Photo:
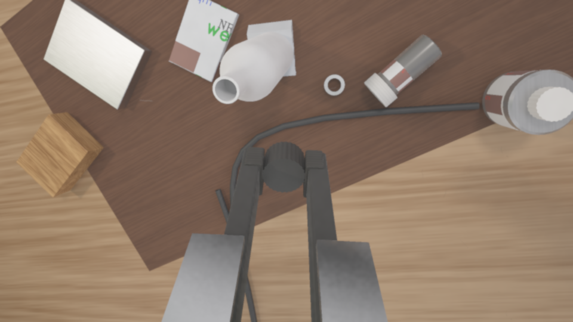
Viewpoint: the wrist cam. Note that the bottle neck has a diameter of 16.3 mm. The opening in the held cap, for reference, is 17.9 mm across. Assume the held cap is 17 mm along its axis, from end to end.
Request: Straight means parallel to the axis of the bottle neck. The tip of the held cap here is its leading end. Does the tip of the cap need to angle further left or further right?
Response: Further right
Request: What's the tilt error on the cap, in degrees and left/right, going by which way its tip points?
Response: 7° left
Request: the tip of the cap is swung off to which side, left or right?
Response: left
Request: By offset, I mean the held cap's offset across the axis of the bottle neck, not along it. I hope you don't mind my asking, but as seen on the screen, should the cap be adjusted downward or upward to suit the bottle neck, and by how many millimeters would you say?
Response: Upward, 37.0 mm
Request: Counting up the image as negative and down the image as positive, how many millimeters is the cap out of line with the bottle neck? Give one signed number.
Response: +37.0 mm
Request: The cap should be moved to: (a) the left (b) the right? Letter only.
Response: a
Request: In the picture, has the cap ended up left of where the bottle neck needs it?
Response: No
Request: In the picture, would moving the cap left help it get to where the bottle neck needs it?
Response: Yes
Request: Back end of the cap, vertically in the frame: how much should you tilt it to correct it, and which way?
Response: 9°, up
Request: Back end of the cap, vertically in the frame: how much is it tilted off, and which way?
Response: 9°, down
